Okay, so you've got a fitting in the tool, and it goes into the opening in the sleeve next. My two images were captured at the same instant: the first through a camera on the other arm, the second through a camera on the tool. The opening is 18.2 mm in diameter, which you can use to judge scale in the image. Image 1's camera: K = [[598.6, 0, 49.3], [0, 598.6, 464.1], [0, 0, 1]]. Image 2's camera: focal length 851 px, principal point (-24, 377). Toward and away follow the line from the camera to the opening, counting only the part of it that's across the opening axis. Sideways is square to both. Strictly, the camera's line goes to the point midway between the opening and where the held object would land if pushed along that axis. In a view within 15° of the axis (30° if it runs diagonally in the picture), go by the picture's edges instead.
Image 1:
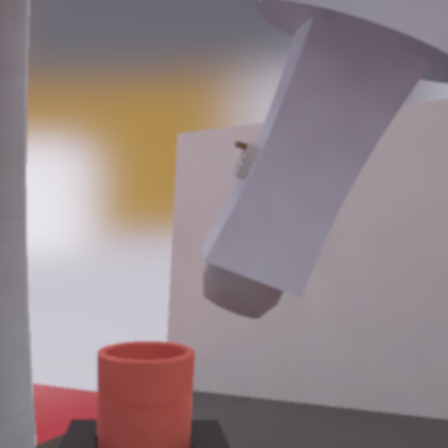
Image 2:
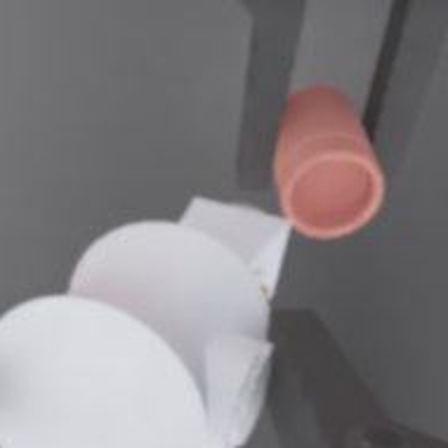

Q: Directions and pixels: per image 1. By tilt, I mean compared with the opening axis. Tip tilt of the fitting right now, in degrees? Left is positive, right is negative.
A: +22°
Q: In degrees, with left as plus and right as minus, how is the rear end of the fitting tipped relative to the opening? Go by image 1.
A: -22°
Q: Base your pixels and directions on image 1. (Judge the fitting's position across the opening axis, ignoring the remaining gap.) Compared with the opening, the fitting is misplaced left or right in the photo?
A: Right
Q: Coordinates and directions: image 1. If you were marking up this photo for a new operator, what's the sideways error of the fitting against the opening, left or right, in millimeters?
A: Right, 19 mm
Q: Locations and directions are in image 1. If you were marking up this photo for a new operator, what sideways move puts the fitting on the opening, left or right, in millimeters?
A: Left, 19 mm
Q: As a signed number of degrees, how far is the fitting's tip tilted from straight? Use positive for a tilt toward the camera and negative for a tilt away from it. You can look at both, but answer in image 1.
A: -6°
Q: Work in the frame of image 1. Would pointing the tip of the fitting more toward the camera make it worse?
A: No
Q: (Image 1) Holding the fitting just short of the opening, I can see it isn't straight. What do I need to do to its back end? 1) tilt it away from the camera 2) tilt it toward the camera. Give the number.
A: 1
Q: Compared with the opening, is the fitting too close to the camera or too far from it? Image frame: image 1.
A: Too far
